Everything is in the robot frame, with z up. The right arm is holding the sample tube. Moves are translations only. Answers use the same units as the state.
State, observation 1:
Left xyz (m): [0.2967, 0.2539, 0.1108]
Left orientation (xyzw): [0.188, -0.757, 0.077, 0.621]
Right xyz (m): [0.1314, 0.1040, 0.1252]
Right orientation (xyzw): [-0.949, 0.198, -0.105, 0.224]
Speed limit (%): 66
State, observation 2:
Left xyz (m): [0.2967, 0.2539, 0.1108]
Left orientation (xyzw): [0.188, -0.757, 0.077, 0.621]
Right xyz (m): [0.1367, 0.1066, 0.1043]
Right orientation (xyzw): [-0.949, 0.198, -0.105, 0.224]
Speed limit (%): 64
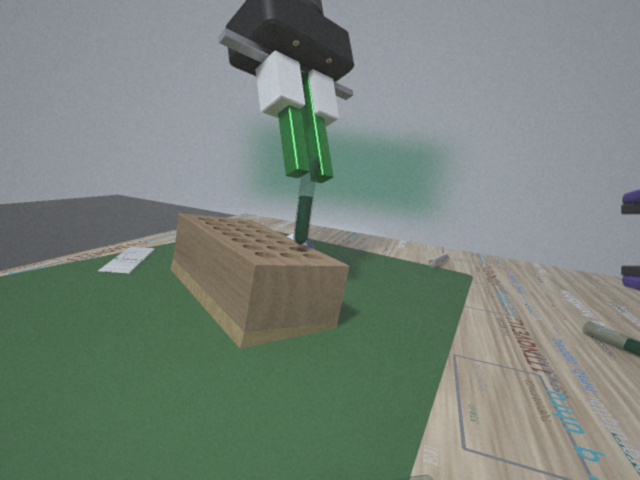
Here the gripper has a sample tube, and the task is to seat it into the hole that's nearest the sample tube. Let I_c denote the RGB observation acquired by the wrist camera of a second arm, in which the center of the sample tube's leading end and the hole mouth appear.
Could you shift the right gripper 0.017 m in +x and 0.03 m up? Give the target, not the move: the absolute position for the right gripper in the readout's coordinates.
[0.1537, 0.1066, 0.1343]
